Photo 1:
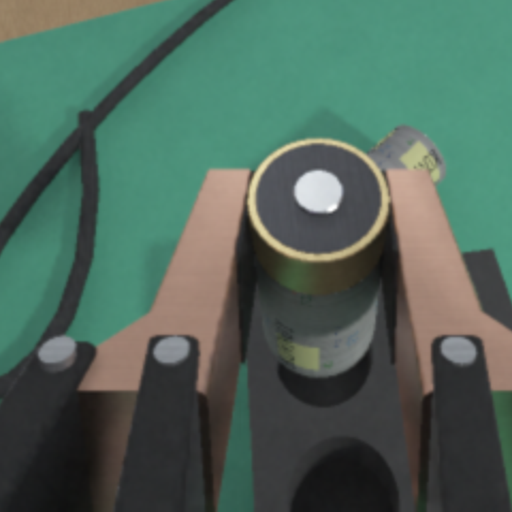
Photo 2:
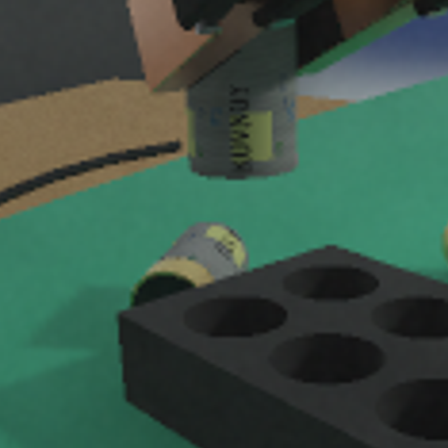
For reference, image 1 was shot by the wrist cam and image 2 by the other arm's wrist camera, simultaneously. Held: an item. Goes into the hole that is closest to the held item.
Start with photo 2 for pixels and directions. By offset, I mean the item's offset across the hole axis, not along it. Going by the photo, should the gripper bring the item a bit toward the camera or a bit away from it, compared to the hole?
A bit away from the camera, 7.6 mm.

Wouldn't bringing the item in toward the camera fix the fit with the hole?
No

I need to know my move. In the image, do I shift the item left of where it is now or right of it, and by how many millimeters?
Left of it, 3.4 mm

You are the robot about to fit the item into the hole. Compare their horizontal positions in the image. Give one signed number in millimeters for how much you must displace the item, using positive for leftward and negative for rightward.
+3.4 mm
